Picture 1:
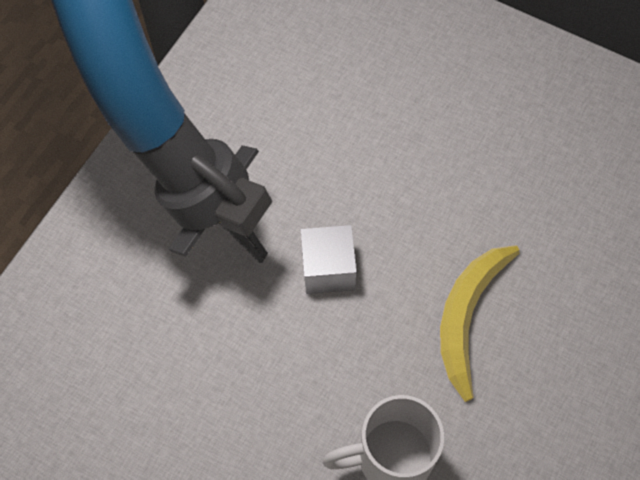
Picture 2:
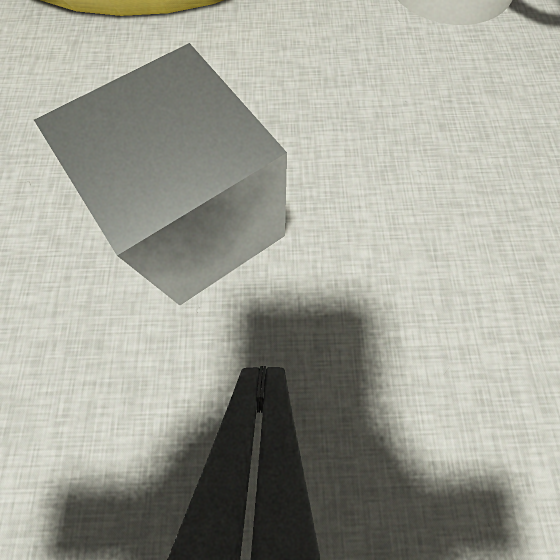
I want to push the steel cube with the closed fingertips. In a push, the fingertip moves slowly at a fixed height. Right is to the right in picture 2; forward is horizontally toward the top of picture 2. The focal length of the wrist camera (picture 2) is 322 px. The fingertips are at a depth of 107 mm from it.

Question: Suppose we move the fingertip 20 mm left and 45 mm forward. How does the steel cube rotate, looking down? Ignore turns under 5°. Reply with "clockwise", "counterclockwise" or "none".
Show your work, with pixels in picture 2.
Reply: The push goes from (263, 372) to (212, 247).
In picture 2, it goes mostly up.
The center of mass is at (184, 189). Projected to the push's height, it's at (193, 209).
The push's line passes through the center of mass.
Pushing up, through the center of mass, slides it with almost no turn.
Answer: none
